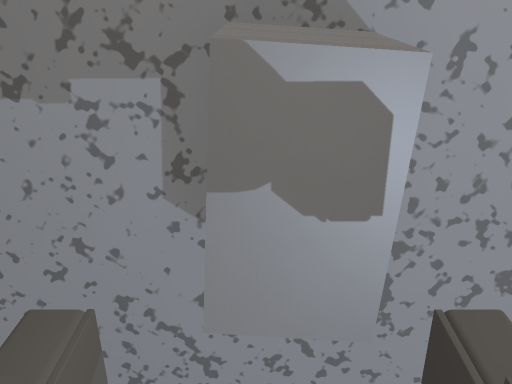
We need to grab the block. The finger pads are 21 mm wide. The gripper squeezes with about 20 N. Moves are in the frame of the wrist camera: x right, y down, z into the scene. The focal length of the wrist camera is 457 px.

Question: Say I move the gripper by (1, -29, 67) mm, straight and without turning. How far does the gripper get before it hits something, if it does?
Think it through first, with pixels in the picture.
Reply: Path of the gripper's tip: (263, 346) to (263, 206)
Height above the table: 129 mm to 56 mm
After 52 mm, a finger hits the block at (372, 260).
Answer: About 52 mm
